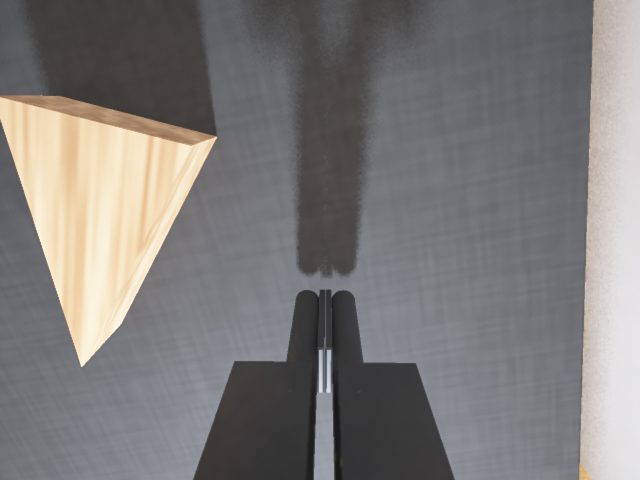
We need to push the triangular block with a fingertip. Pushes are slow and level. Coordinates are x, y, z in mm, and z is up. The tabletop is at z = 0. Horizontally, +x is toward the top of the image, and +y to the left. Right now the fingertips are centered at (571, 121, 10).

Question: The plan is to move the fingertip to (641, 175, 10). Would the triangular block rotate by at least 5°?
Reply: Yes
